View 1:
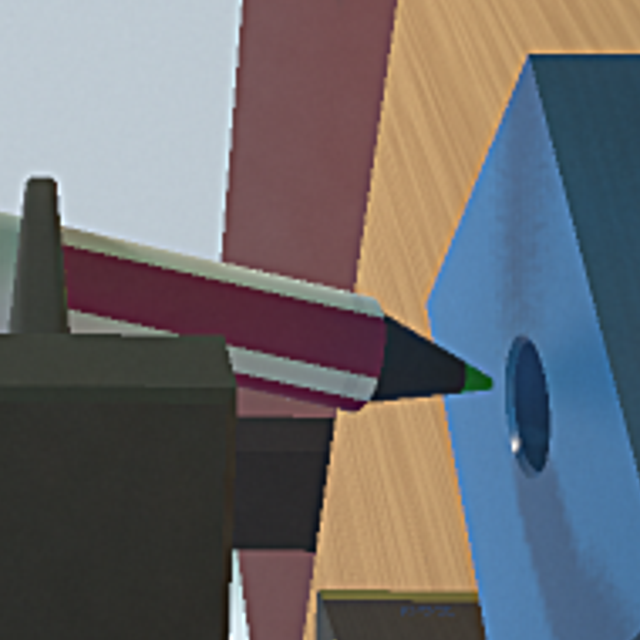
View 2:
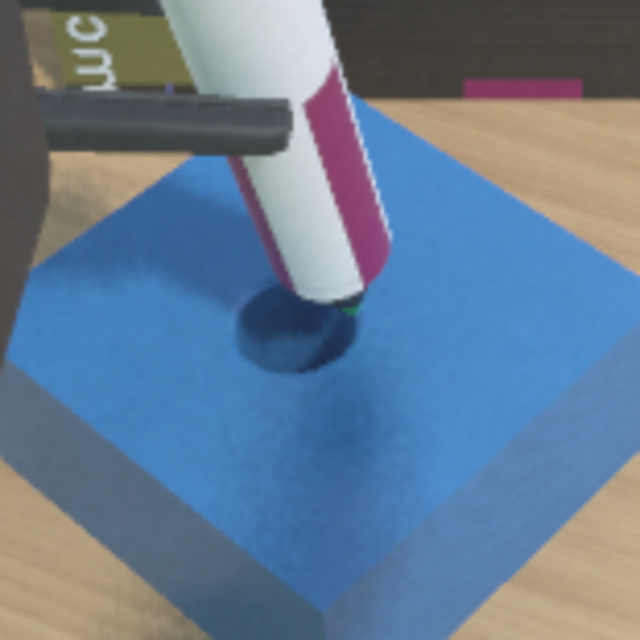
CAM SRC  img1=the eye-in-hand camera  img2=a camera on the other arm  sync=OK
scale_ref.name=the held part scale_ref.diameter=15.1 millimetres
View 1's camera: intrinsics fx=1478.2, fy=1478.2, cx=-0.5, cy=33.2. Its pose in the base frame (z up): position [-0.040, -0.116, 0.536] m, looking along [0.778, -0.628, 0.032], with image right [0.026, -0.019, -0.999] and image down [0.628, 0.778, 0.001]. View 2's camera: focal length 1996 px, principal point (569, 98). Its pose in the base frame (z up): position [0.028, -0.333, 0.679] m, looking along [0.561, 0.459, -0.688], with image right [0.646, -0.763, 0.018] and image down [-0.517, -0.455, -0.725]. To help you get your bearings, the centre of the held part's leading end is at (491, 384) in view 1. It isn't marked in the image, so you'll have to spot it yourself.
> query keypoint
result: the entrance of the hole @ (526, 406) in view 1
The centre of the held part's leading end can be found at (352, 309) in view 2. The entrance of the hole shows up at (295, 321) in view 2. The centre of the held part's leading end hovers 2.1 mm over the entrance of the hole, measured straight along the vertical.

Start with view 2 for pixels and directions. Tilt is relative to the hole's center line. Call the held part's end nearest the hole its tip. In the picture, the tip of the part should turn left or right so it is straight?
left
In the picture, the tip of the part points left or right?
right
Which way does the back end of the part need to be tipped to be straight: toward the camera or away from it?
The back end needs to be tipped away from the camera.
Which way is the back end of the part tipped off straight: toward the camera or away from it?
The back end is tipped toward the camera.
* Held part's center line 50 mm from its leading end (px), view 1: (126, 301)
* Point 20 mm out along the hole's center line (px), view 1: (367, 405)
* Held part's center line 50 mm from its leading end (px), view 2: (282, 113)
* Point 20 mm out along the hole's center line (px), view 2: (283, 218)
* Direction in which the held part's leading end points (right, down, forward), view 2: [0.06, 0.52, 0.85]
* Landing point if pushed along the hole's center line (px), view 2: (353, 320)
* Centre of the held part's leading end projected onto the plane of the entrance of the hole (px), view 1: (507, 384)
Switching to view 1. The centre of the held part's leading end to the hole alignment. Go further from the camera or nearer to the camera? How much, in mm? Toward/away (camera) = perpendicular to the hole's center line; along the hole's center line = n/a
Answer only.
Nearer, 7.1 mm
